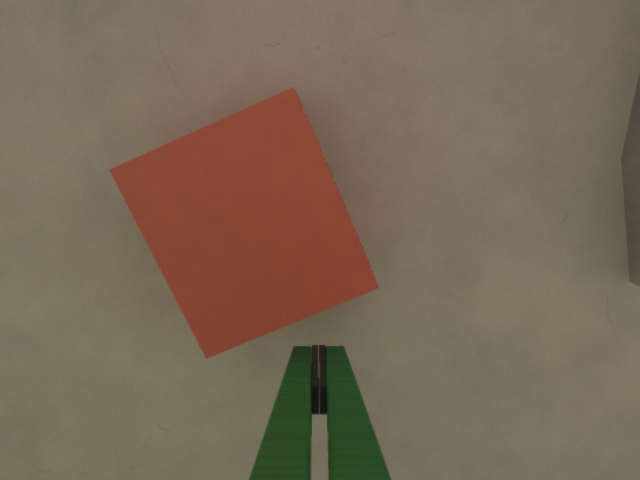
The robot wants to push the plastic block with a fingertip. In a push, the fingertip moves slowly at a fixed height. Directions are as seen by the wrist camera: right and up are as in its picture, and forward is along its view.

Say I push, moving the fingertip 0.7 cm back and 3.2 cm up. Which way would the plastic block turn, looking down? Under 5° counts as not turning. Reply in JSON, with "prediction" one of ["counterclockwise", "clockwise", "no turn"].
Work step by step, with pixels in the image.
The push goes from (318, 357) to (317, 258).
In the image, it goes mostly up.
The center of mass is at (254, 220).
The push's line passes right of the center of mass.
Pushing up, right of the center of mass, turns it counterclockwise.
Answer: {"prediction": "counterclockwise"}

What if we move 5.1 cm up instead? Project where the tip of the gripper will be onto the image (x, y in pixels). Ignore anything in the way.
(318, 198)

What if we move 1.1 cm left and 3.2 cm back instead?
(274, 386)

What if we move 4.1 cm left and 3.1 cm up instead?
(191, 262)

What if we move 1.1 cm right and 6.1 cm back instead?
(374, 425)

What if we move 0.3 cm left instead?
(310, 357)
